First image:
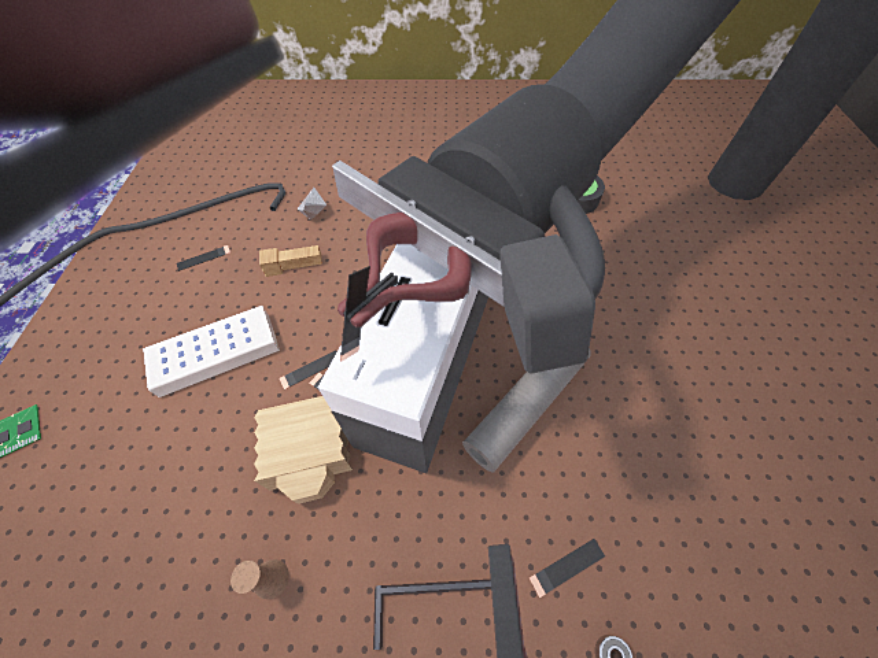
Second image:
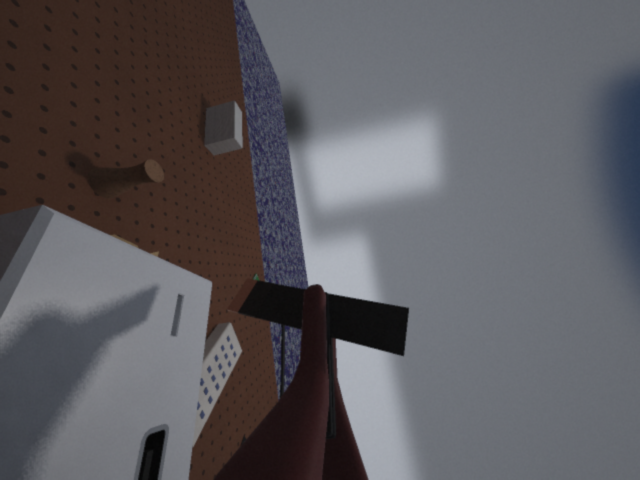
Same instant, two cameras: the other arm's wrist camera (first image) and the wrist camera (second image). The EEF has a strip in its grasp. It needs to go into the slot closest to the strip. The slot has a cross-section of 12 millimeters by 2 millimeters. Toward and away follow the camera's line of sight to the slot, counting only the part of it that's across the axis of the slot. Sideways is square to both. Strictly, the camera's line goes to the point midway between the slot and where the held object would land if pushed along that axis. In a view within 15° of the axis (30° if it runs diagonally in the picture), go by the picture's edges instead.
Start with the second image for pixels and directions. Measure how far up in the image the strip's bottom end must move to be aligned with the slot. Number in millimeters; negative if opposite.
-3.3
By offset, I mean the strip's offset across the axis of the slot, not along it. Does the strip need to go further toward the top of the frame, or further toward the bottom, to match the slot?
Further toward the bottom
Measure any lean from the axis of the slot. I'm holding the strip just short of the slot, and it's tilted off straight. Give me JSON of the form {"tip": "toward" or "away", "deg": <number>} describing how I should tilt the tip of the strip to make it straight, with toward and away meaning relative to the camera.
{"tip": "toward", "deg": 13}
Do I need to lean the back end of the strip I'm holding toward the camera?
No.
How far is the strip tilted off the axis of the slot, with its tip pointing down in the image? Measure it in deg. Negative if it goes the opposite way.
-17
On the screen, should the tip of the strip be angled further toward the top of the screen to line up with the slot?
No
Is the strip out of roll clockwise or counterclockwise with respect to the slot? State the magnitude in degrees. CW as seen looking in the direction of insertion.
Clockwise, 20°
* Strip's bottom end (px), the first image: (349, 356)
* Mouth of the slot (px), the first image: (359, 369)
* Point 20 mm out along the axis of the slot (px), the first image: (352, 349)
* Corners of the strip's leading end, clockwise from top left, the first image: (339, 361), (357, 350), (358, 351), (341, 362)
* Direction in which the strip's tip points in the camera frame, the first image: [-0.22, 0.74, 0.63]
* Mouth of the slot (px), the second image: (177, 314)
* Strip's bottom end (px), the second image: (238, 293)
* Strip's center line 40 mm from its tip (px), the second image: (374, 323)
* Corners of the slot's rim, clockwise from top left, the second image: (178, 294), (183, 295), (176, 335), (171, 335)
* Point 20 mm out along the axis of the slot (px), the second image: (239, 305)
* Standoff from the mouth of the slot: 19.5 mm
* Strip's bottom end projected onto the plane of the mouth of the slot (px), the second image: (179, 303)
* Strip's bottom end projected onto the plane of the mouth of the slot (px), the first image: (357, 375)
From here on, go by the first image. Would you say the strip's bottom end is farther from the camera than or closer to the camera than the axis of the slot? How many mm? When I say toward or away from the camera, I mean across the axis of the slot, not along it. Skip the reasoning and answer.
Closer, 2.6 mm
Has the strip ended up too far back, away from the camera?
No
